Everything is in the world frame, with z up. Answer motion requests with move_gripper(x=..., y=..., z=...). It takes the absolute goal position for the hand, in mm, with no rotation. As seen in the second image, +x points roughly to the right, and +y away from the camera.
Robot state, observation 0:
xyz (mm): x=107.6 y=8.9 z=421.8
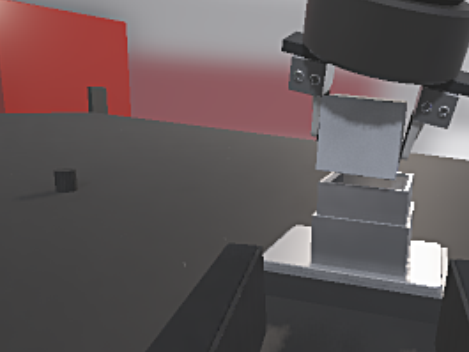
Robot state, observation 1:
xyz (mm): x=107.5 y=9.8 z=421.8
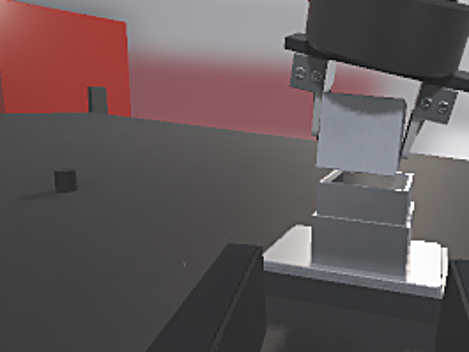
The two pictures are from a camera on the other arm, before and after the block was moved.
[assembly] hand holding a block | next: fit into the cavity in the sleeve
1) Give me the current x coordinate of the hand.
107.5
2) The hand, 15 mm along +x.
move_gripper(x=122.5, y=9.8, z=421.8)
